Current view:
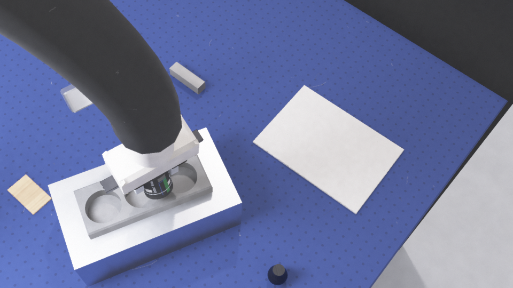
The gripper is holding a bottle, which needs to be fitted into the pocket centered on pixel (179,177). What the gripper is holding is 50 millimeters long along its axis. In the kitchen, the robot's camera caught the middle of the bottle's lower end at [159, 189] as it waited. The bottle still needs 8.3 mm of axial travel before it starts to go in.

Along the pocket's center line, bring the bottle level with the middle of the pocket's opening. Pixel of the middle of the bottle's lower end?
[160, 192]
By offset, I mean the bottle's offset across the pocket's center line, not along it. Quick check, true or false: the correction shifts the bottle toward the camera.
False
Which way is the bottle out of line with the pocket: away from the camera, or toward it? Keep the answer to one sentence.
It is out of line toward the camera.
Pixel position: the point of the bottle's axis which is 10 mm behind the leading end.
[156, 183]
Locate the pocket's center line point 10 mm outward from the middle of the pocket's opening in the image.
[179, 173]
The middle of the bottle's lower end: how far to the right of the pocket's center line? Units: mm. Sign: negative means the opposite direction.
-25
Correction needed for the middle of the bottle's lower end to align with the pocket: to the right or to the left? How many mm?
Right, 25 mm
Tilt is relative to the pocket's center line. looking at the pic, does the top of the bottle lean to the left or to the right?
left
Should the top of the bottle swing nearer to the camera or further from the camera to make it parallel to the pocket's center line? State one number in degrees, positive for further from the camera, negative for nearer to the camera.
-19.9
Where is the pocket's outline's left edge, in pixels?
[162, 181]
